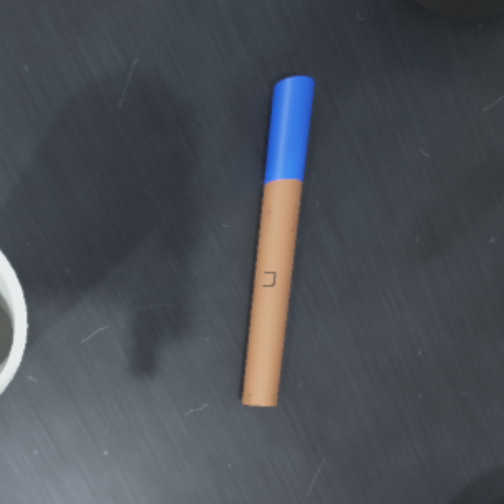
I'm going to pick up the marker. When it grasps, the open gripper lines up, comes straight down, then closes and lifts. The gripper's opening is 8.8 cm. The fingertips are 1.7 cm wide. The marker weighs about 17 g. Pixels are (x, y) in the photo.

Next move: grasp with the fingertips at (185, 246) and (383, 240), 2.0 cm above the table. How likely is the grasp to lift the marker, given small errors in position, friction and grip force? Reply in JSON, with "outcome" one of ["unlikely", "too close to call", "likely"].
{"outcome": "unlikely"}
